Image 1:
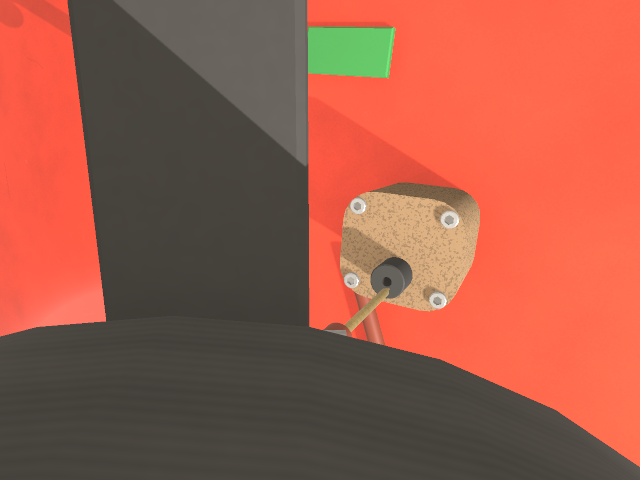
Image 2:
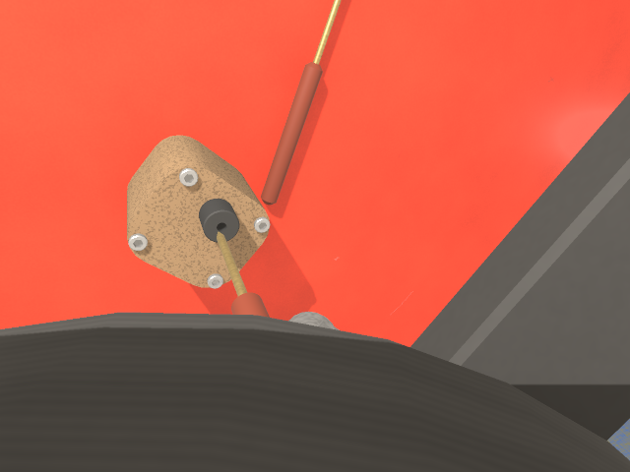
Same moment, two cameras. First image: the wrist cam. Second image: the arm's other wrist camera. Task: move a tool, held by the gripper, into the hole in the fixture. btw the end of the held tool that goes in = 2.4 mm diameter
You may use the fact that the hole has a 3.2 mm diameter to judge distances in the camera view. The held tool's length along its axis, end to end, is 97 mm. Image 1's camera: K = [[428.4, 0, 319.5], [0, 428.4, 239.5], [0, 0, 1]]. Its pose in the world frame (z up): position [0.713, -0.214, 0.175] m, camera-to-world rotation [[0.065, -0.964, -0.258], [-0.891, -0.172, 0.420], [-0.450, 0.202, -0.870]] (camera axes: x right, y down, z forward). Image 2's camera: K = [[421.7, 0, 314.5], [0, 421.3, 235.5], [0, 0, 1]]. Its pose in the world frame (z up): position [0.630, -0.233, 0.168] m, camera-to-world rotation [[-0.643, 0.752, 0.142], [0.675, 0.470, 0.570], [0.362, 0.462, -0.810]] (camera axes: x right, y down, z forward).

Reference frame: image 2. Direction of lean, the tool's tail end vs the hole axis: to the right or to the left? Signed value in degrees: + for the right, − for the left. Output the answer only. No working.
0
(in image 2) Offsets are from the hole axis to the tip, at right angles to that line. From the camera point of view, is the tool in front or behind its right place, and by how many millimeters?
In front, 2.0 mm
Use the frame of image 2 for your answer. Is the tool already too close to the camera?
Yes
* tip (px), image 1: (388, 288)
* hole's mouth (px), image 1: (386, 281)
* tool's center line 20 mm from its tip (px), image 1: (365, 311)
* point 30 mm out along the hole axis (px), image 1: (350, 314)
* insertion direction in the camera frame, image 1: [0.45, -0.20, 0.87]
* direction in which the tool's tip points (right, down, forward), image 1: [0.45, -0.20, 0.87]
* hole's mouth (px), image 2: (221, 227)
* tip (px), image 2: (218, 232)
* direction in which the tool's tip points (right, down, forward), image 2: [-0.36, -0.46, 0.81]
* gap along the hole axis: 5.8 mm
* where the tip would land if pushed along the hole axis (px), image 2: (215, 223)
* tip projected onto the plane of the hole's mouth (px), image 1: (394, 283)
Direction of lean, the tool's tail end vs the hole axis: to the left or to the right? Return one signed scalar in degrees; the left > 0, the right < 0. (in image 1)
0
